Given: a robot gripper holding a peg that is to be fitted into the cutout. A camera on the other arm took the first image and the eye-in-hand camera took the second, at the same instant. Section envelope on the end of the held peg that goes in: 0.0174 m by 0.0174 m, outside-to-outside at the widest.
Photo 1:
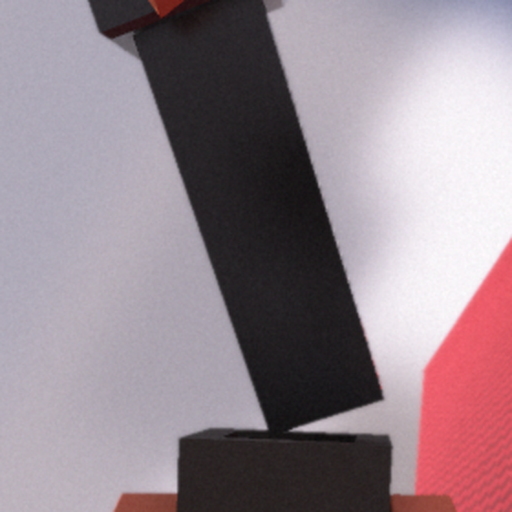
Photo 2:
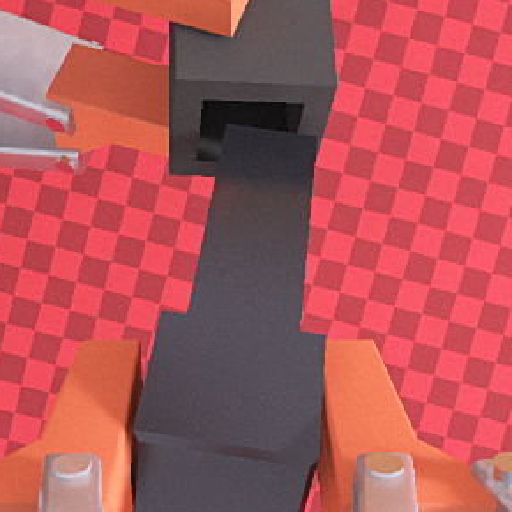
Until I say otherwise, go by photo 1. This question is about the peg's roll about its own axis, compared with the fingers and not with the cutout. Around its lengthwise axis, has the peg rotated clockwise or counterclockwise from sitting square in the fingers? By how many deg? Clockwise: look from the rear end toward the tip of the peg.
6 degrees clockwise

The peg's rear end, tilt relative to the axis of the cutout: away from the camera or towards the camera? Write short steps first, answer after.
If it were straight, the peg would be seen about 88° from end-on
It's seen about 80° from end-on
Its rear end leans 88 - 80 = 8° towards the camera, so its tip points away from the camera
=> Towards

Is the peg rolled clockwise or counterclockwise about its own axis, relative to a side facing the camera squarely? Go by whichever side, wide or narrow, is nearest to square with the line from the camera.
Clockwise

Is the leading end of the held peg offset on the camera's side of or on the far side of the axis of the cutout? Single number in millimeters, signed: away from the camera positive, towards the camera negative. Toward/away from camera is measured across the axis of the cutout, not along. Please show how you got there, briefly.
Photo 1: tip at (327, 406), cutout at (292, 436)
Photo 2: tip at (266, 168), cutout at (248, 133)
Let g be the gap along the axis, d the offset away from photo 1's camera, and s the offset to the right in photo 1
s ≈ 5.1 mm
In photo 1 it looks 4.7 mm out along the axis: 1.0 g + 0.06 d = 4.7
In photo 2 it looks 3.2 mm across the axis (right is positive): 1.0 d - 0.08 s = 3.2
Solving: g = 4.5 mm, d = 3.6 mm
=> 3.6

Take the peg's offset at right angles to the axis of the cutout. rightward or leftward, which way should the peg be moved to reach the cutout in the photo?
leftward

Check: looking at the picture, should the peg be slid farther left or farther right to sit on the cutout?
Farther left
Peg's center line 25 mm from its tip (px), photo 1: (275, 246)
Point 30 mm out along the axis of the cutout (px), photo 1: (300, 230)
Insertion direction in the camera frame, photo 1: [-0.03, 0.99, 0.14]
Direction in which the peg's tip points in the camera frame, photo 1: [0.32, 0.91, 0.26]
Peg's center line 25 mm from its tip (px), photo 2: (254, 248)
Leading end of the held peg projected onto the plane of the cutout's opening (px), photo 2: (265, 149)
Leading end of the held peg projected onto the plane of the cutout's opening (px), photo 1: (326, 435)
